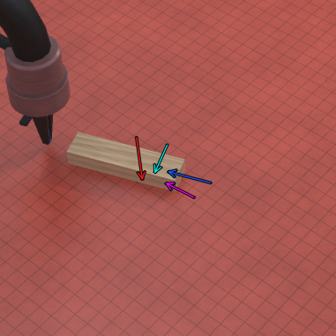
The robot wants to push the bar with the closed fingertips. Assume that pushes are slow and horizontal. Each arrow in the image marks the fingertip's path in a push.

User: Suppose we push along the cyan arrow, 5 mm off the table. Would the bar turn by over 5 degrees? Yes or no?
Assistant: Yes
